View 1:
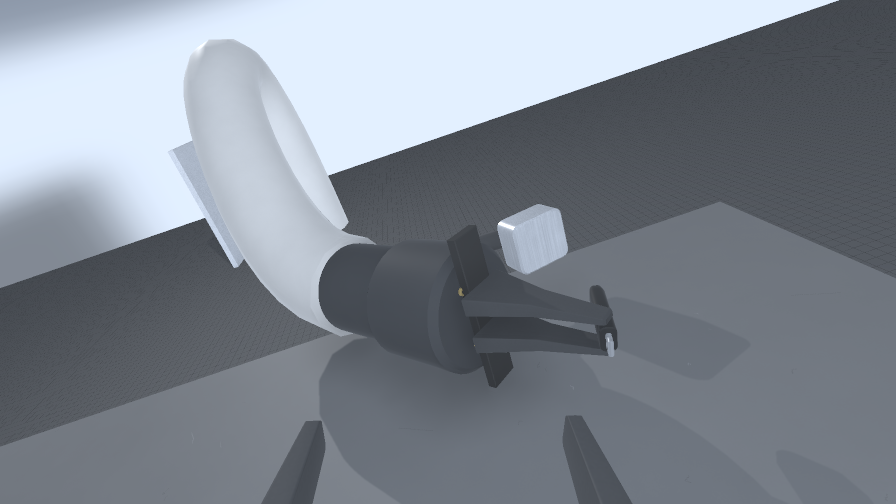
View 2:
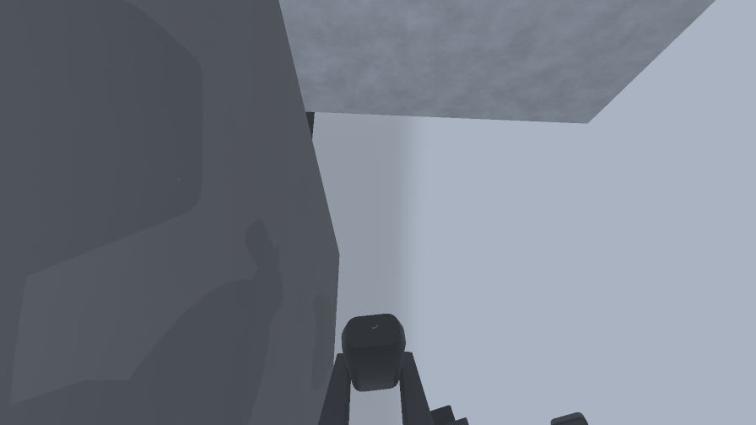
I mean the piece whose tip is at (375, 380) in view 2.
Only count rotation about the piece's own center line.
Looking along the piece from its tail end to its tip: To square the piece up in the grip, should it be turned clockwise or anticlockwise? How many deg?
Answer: 4.9° clockwise
